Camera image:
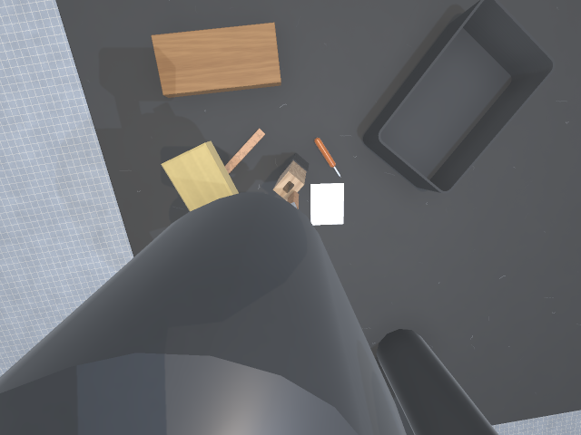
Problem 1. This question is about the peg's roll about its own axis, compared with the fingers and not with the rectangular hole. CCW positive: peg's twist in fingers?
+25°

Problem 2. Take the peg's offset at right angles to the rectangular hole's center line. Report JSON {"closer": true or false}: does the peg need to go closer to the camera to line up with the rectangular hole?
{"closer": true}

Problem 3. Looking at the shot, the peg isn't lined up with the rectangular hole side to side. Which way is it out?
Right
